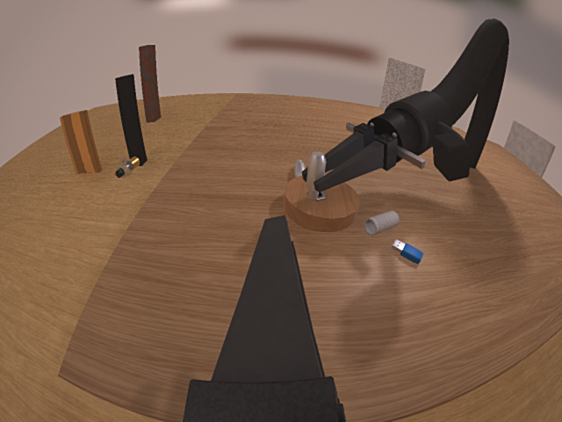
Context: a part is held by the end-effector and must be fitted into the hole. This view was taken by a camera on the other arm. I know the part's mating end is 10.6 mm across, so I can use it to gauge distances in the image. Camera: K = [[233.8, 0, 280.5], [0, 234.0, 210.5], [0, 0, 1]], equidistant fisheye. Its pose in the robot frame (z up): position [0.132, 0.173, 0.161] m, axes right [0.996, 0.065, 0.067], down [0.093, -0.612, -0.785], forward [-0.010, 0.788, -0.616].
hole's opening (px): (316, 194)
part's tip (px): (312, 198)
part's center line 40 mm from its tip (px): (317, 163)
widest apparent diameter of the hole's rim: 10 px
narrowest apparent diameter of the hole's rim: 6 px
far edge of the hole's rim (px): (316, 191)
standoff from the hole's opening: 5.0 mm
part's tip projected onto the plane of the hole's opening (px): (311, 202)
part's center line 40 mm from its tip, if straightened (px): (318, 163)
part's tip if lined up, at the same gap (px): (317, 190)

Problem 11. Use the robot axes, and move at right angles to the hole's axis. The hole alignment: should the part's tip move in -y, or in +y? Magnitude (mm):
+y, 16.9 mm

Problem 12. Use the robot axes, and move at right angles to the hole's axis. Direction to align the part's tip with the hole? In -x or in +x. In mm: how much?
+x, 5.7 mm

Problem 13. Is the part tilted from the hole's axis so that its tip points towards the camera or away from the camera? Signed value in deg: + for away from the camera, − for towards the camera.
-1

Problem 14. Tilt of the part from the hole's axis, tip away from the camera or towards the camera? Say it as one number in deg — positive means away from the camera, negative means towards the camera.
-1

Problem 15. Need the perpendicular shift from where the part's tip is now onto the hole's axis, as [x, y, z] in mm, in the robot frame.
[5.7, 16.9, 0.0]

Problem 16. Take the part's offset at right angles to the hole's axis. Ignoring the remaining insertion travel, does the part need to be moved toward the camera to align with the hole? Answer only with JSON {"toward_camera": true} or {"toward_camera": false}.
{"toward_camera": false}

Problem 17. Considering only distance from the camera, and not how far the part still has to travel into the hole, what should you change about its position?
Move it farther from the camera
